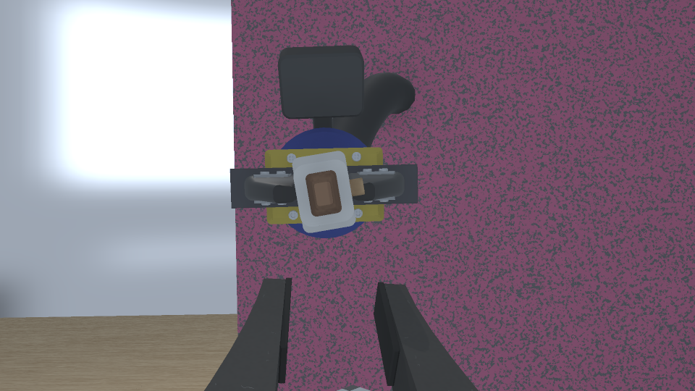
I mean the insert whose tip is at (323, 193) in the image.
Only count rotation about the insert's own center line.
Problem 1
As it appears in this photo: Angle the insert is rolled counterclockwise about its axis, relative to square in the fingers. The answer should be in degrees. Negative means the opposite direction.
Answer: 8.1
